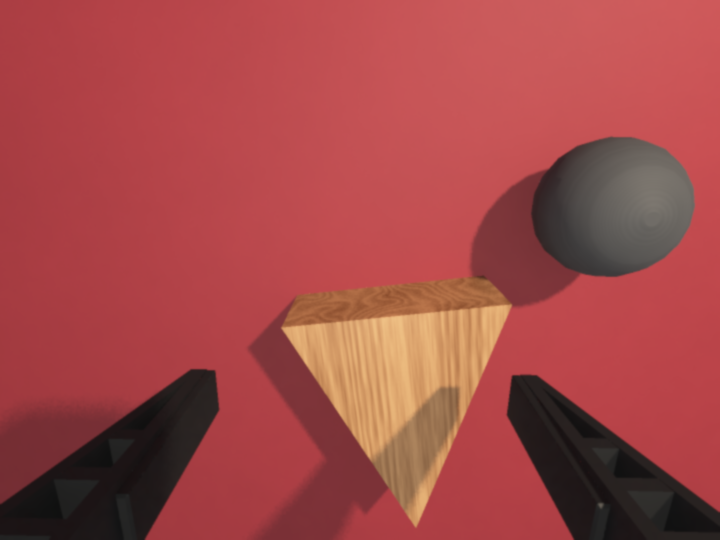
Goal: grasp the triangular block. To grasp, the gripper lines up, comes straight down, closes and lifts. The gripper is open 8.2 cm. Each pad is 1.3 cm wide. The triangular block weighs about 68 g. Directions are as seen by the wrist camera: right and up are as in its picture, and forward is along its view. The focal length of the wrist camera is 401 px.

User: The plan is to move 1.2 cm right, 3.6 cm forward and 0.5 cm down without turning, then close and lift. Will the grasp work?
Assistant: Yes.

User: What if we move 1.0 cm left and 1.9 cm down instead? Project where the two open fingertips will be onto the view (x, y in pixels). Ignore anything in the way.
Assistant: [183, 455] and [473, 461]
